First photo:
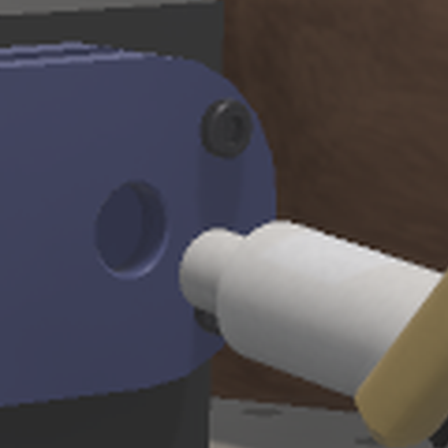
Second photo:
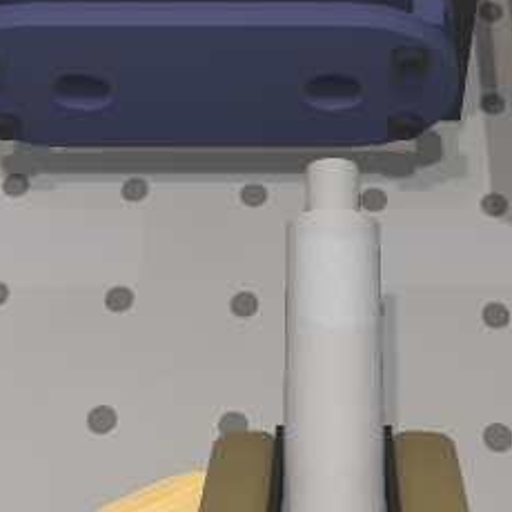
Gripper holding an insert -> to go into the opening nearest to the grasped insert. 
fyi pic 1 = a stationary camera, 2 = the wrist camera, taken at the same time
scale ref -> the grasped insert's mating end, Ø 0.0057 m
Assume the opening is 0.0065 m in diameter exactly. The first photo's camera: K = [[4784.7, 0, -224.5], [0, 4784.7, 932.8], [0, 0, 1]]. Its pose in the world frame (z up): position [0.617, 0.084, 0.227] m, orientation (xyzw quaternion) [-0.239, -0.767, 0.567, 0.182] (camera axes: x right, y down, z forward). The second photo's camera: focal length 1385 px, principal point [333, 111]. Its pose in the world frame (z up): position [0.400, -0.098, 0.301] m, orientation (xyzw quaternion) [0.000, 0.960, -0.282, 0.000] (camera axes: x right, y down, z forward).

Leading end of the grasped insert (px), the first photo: [209, 268]
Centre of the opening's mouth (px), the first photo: [132, 229]
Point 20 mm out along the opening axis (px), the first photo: [318, 267]
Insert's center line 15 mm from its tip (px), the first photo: [351, 319]
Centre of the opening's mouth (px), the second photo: [333, 92]
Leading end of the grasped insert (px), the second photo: [332, 168]
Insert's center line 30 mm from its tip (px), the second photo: [333, 453]
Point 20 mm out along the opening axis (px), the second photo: [333, 258]
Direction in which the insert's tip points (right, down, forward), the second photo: [0.00, -0.89, 0.45]
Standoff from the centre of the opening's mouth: 8.7 mm
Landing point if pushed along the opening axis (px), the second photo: [332, 100]
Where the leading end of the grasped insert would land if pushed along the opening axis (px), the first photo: [131, 252]

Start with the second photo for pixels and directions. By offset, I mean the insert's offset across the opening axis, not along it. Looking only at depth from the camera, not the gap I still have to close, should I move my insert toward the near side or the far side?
Toward the near side.

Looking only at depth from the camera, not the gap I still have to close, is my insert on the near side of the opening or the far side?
It's on the far side.

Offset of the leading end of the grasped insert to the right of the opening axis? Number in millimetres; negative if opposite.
-0.1

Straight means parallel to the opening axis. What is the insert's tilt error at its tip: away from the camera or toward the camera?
The tip is off by 5.7° toward the camera.

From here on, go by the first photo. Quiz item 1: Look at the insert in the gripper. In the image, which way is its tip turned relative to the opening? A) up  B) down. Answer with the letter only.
A

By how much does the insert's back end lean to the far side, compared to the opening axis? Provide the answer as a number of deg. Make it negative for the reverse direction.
1.5

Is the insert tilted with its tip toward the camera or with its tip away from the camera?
It's tilted 1.5° with its tip toward the camera.
